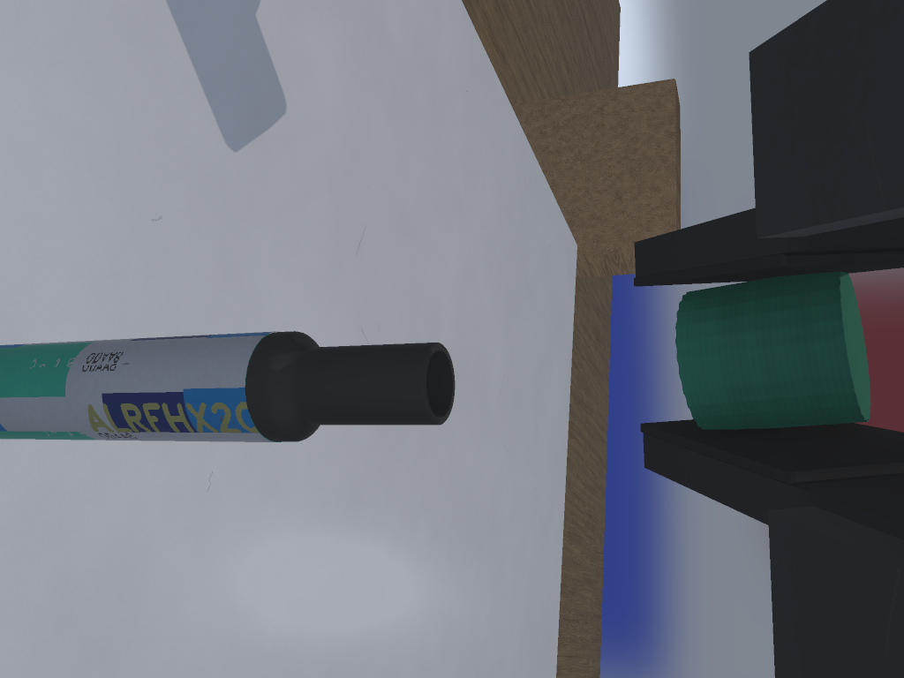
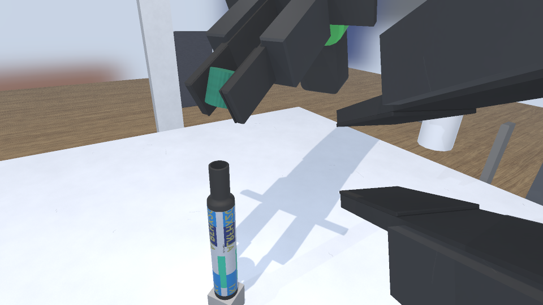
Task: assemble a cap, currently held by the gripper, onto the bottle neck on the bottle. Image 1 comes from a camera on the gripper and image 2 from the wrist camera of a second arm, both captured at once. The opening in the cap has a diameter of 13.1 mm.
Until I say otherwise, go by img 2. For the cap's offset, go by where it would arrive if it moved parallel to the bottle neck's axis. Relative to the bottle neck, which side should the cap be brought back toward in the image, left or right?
Left
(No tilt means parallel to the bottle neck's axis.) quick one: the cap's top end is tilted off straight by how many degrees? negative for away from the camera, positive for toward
-4.8°
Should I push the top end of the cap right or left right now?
Left
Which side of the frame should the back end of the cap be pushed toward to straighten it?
Left
